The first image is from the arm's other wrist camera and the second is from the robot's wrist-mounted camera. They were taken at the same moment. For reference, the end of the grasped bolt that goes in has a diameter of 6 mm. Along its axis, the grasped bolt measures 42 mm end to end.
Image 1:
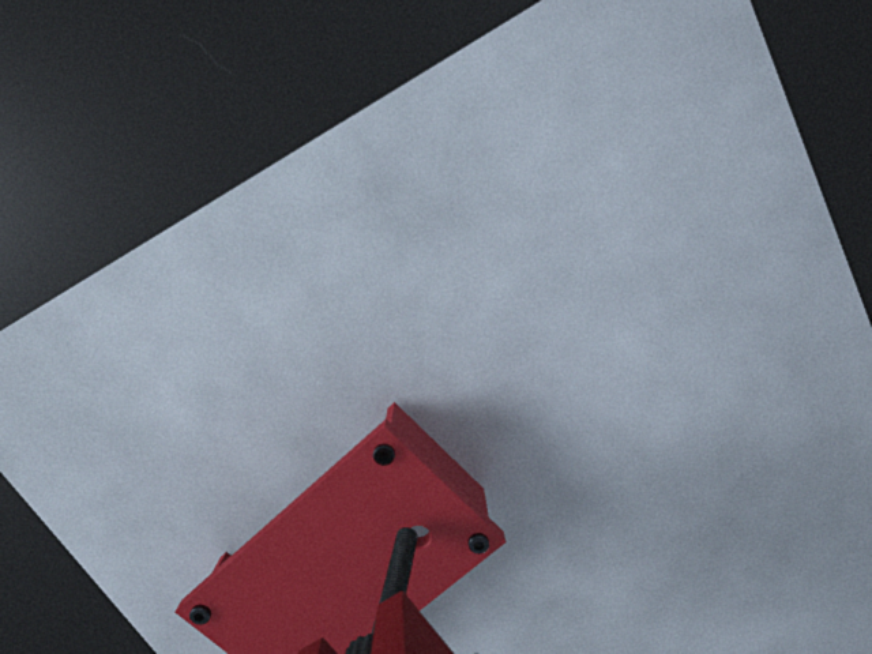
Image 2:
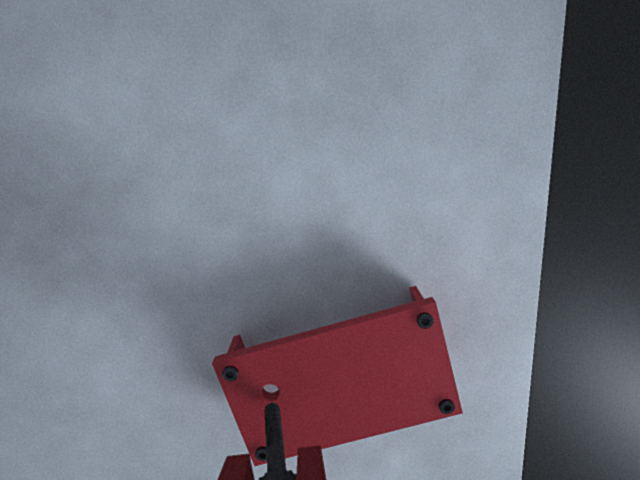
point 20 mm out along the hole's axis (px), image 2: (263,429)
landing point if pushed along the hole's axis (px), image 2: (273,402)
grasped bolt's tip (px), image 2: (272,409)
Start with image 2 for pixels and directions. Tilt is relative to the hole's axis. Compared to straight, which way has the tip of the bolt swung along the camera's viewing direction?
Away from the camera
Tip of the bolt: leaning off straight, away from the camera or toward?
Away
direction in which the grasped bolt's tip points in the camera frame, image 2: [-0.16, -0.23, 0.96]
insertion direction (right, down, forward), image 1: [-0.01, -0.26, 0.97]
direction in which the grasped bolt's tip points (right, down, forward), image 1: [0.11, -0.35, 0.93]
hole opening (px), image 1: (418,537)
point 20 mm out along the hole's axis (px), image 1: (416,588)
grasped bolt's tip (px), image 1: (407,535)
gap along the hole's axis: 3.8 mm
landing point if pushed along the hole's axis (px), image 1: (407,526)
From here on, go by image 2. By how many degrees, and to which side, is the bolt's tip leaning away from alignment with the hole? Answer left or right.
8 degrees, left
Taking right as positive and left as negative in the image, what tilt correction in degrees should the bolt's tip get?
8°
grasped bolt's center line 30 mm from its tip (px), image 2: (276,470)
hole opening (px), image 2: (270,392)
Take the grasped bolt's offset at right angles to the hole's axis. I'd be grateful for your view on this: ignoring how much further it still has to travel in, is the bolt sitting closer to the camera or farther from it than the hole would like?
farther
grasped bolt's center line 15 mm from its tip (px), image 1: (397,577)
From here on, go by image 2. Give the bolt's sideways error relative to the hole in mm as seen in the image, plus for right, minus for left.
+1.8 mm
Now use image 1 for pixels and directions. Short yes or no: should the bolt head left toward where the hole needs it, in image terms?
No
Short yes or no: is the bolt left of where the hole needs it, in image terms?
Yes
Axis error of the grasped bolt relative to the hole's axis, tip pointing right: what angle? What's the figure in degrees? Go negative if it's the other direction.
7
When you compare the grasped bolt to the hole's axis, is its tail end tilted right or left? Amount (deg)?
left, 7 degrees
